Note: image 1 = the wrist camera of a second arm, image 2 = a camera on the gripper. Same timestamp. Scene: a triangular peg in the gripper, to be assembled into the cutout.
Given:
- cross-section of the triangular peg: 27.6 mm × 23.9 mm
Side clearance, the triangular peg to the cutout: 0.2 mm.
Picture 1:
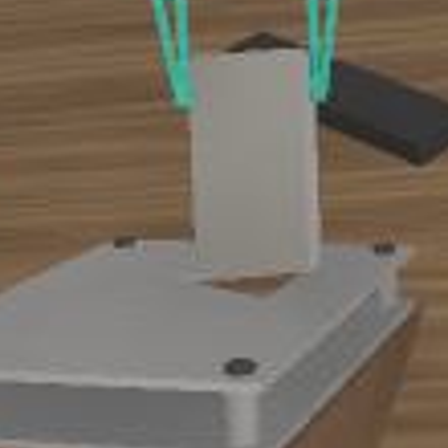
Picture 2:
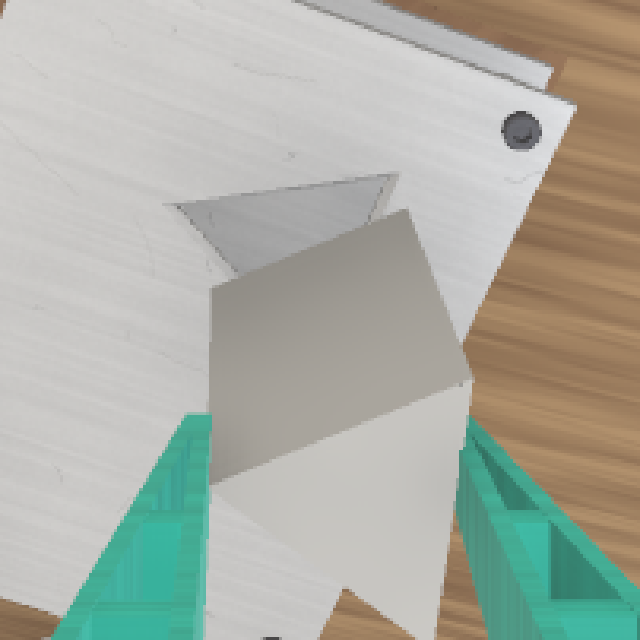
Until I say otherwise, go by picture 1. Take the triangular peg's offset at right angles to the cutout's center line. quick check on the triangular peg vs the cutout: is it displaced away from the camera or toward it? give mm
toward the camera, 6 mm
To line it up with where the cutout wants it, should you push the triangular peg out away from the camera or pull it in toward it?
Push out
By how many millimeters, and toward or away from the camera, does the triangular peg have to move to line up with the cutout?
6 mm away from the camera.
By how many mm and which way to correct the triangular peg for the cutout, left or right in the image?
5 mm left
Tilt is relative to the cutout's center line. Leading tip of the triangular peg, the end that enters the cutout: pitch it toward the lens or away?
Away
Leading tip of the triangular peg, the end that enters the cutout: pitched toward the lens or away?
Toward the lens
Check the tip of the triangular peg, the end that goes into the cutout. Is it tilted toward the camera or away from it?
Toward the camera
